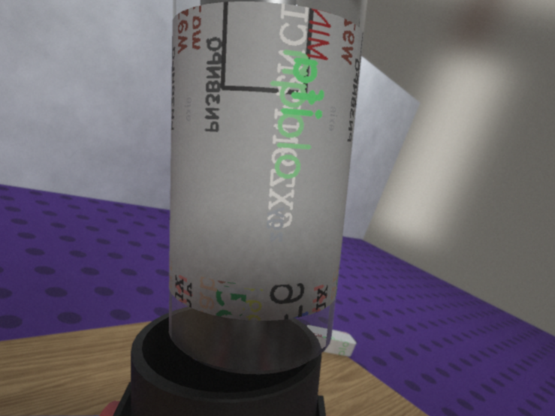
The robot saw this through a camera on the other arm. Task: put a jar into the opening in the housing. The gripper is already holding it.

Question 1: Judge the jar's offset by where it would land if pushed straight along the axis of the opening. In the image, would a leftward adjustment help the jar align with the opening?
Yes

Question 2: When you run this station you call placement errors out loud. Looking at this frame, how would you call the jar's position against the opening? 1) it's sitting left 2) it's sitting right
2
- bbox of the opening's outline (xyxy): [142, 305, 311, 392]
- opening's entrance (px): (229, 339)
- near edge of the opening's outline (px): (223, 392)
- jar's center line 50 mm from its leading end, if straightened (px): (263, 117)
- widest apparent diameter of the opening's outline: 170 px
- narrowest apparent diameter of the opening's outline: 87 px

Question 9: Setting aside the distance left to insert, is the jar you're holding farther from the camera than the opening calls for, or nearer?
Farther

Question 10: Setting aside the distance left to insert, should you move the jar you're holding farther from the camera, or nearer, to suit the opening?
Nearer

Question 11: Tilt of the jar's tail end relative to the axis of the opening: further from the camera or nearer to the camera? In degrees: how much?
0 degrees
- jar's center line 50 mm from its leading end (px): (263, 117)
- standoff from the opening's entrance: 2 mm
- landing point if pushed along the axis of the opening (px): (250, 338)
